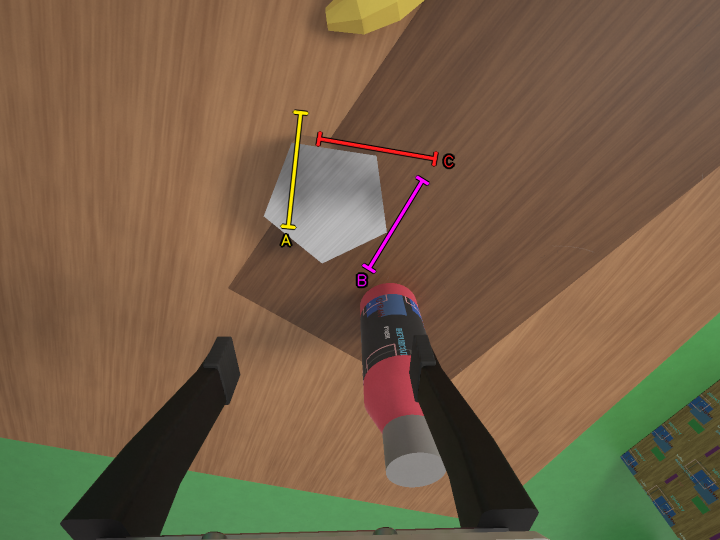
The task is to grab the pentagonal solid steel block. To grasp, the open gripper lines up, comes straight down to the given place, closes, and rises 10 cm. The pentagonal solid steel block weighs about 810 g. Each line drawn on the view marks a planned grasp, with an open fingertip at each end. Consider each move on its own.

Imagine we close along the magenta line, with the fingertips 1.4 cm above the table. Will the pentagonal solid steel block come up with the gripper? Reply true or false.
false

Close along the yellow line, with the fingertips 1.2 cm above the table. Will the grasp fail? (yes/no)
yes

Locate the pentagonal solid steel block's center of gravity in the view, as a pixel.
(329, 197)
